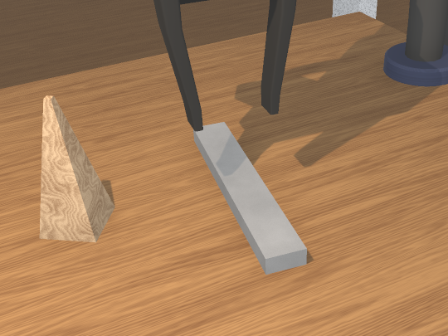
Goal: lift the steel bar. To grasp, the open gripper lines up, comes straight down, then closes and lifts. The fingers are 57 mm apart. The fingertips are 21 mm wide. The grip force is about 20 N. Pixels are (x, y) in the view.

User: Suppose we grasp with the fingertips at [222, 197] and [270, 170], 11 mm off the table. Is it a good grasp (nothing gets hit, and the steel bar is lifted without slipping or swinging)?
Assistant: No
